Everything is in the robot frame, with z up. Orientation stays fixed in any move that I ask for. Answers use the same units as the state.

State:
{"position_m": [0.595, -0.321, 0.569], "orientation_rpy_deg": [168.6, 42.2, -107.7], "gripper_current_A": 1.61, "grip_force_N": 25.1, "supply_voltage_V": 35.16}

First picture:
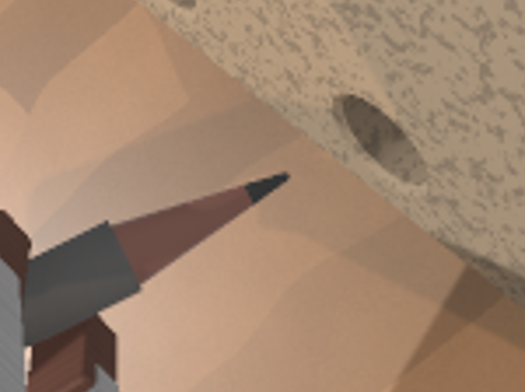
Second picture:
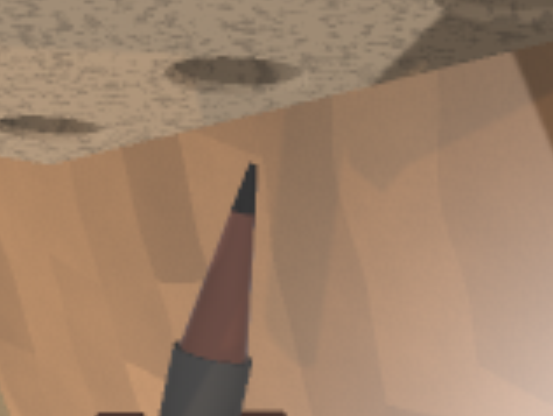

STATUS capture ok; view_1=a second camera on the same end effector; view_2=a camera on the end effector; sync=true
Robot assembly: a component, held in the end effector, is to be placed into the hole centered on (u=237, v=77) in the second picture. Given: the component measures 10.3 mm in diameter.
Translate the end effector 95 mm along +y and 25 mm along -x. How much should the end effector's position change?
[-0.025, 0.095, 0.000]
